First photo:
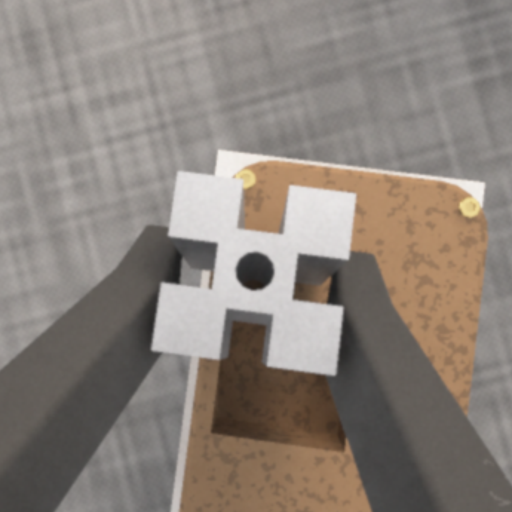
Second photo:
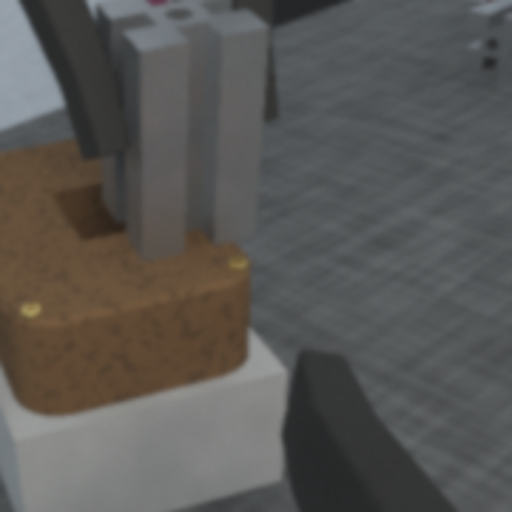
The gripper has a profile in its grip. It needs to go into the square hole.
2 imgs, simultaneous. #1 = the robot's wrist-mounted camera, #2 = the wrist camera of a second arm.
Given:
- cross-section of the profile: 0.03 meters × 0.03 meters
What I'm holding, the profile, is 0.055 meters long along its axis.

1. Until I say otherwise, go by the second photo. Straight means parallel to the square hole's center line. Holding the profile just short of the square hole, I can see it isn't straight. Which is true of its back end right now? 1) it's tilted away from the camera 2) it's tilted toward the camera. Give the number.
2
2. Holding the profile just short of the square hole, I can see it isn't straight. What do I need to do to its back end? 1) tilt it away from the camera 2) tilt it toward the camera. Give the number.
1
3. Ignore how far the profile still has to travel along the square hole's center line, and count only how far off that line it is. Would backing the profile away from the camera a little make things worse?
No
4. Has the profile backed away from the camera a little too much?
No
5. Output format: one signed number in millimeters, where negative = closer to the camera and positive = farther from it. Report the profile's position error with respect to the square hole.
-13.3
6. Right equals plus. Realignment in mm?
-15.1 mm
